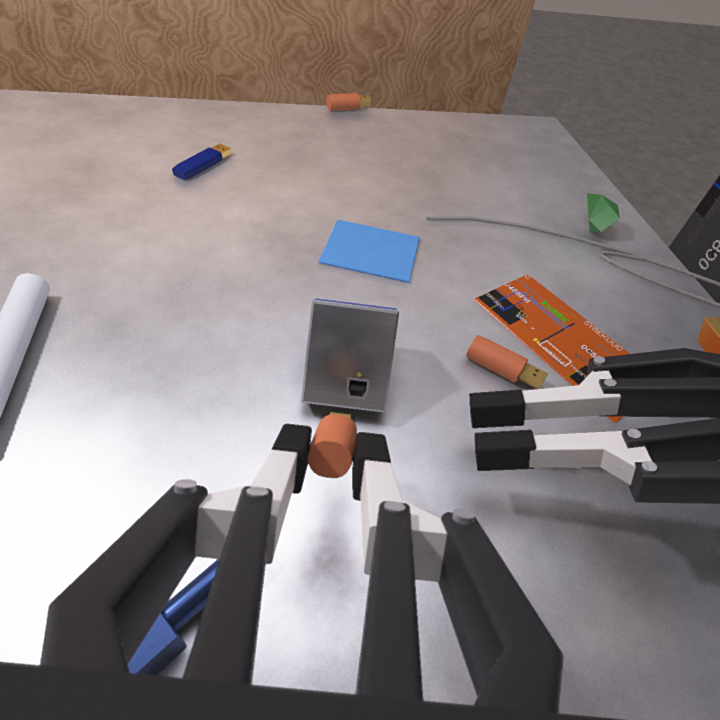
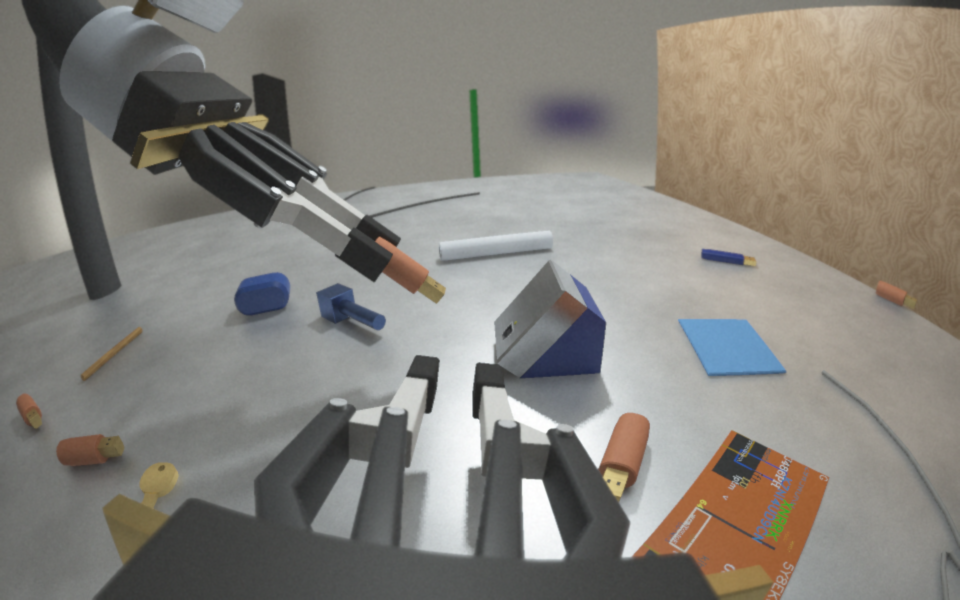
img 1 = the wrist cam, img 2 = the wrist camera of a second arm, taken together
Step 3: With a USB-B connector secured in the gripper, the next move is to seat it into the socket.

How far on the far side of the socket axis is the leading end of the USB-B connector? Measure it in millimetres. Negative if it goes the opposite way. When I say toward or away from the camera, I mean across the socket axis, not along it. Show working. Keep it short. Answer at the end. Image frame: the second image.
The second image: tip at (441, 296), socket at (507, 332)
The first image: tip at (339, 422), socket at (357, 388)
Let g be the gap along the axis, d the offset away from the second image's camera, and s the offset downward in the second image
s ≈ 3.7 mm
In the second image it looks 36.5 mm out along the axis: 0.93 g + 0.36 d = 36.5
In the first image it looks -7.2 mm across the axis (right is positive): -0.97 d + 0.25 s = -7.2
Solving: g = 36.0 mm, d = 8.4 mm
Answer: +8.4
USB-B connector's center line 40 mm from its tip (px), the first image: (330, 457)
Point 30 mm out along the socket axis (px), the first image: (357, 404)
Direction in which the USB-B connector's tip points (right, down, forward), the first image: [0.03, -0.15, 0.99]
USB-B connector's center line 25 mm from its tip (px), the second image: (399, 267)
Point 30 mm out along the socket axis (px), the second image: (458, 299)
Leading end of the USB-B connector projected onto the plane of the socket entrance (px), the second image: (498, 335)
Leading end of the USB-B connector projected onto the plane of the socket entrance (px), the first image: (342, 400)
